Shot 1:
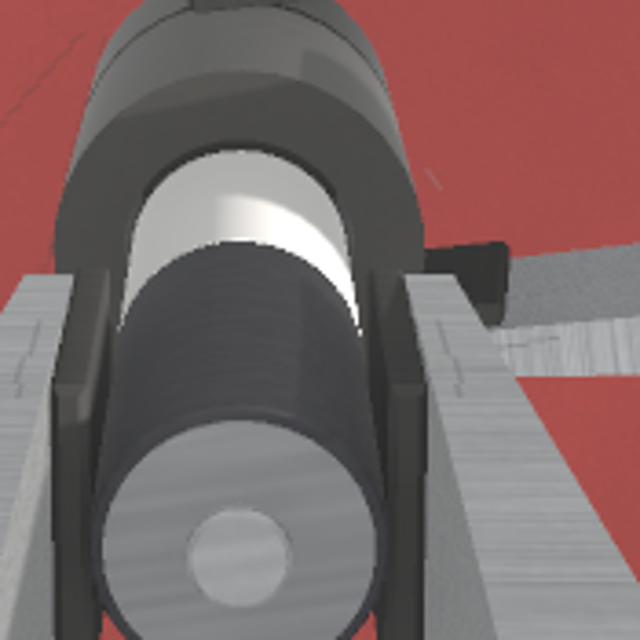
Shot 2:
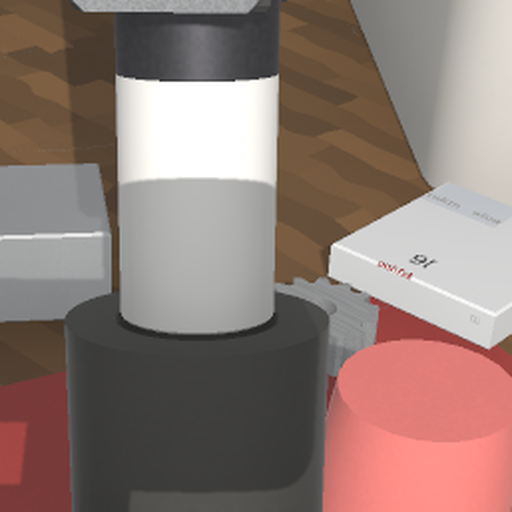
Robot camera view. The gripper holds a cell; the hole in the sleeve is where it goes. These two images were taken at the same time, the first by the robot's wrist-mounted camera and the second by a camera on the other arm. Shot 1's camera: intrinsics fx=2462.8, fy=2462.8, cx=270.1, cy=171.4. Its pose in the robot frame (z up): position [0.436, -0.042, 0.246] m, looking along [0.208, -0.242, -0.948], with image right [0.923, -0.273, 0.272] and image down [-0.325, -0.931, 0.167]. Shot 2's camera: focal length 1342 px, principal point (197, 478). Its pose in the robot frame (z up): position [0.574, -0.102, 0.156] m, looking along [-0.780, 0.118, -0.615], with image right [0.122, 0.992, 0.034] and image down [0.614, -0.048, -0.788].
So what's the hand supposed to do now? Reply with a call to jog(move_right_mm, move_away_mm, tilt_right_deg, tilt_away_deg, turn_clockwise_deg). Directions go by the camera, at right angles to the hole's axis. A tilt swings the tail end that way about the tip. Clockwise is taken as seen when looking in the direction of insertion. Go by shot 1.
jog(0.0, 0.0, 0, 0, 0)
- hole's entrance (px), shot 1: (239, 252)
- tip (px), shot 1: (239, 253)
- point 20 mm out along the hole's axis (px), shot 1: (239, 347)
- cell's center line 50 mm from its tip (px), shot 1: (239, 550)
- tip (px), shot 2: (197, 315)
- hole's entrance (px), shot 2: (197, 317)
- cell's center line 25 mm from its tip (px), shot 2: (197, 35)
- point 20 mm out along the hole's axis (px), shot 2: (197, 97)
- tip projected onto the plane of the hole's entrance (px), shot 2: (197, 317)
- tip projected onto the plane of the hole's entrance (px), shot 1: (239, 252)
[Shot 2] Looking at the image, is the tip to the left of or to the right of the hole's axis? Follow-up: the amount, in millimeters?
0.0 mm
